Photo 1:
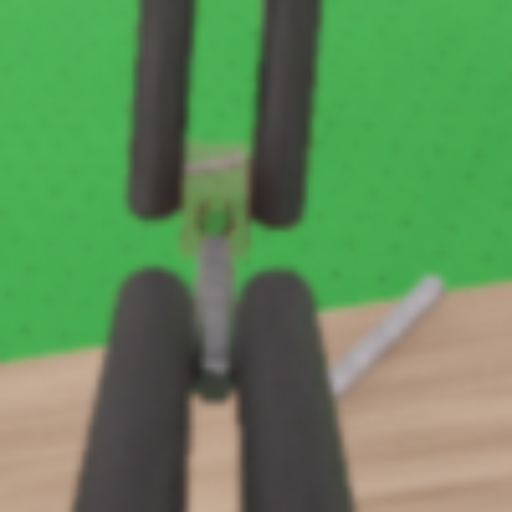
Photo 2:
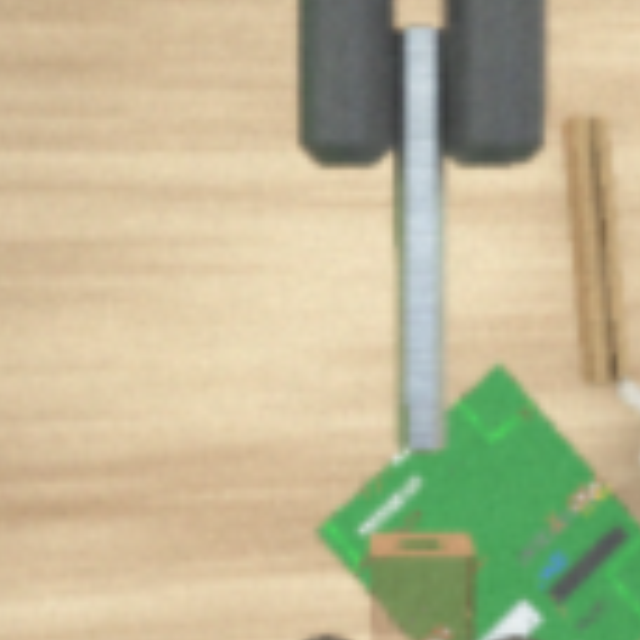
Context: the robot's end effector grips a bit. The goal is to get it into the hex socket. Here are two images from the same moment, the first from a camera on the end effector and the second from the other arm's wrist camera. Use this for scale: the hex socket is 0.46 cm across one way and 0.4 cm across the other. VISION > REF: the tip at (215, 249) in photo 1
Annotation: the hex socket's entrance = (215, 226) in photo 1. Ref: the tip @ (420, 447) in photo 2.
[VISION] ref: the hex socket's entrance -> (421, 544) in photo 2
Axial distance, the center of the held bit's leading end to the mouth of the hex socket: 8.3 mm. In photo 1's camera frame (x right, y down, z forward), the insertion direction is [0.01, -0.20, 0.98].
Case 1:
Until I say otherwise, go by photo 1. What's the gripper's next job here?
It's lined up and straight, so push it straight in.
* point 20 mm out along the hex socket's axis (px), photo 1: (215, 290)
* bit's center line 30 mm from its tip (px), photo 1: (214, 366)
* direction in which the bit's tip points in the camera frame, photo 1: [0.01, -0.20, 0.98]
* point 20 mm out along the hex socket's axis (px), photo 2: (420, 308)
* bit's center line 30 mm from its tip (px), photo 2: (420, 79)
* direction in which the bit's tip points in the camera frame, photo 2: [0.00, 0.99, 0.15]
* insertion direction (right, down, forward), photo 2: [0.00, 0.99, 0.15]
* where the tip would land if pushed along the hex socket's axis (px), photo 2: (421, 545)
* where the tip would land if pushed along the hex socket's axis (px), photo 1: (215, 225)
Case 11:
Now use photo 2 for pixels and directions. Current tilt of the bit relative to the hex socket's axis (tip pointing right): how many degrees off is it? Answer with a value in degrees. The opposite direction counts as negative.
0
